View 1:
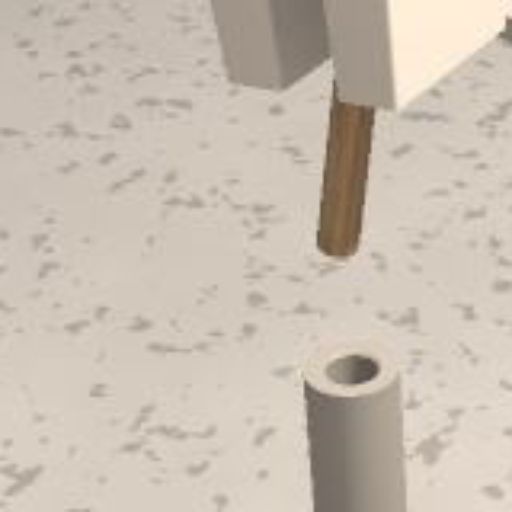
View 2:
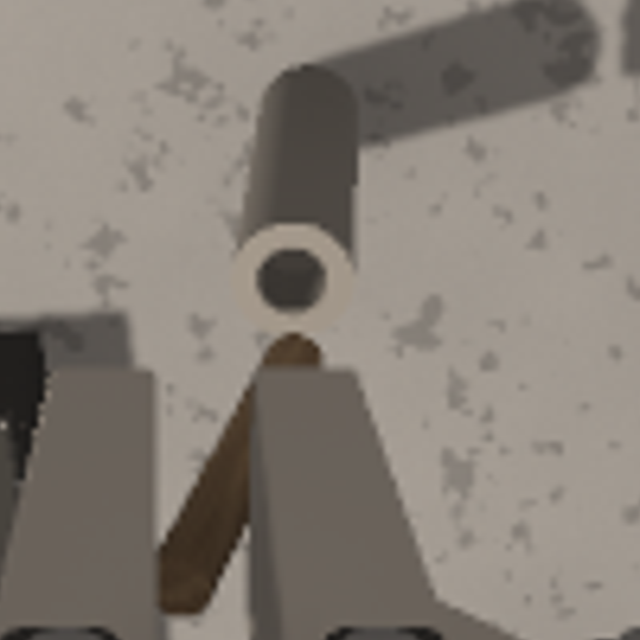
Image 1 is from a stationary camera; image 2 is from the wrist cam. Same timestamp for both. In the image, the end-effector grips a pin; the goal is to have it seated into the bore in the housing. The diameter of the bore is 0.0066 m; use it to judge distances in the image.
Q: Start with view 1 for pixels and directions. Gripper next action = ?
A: Swing the pin's rear end 8 deg left and 6 deg to the far side, pivoting on its tip. Move the pin 0.7 mm right. Then push it straight in.
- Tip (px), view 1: (337, 244)
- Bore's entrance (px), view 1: (351, 368)
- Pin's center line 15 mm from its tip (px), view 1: (349, 140)
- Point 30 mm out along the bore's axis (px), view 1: (337, 153)
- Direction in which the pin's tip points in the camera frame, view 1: [-0.08, 0.76, 0.65]
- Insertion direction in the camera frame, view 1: [0.06, 0.82, 0.57]
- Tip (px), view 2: (294, 359)
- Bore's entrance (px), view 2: (292, 281)
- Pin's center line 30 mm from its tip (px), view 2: (210, 523)
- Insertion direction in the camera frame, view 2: [0.08, -0.50, 0.86]
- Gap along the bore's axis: 17.4 mm
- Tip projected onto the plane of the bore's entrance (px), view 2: (301, 281)
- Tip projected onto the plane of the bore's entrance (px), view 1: (345, 366)
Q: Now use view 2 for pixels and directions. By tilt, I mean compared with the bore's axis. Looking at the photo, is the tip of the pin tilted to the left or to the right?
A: To the right.
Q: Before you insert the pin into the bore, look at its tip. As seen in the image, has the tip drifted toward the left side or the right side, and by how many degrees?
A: The right side, 10 degrees
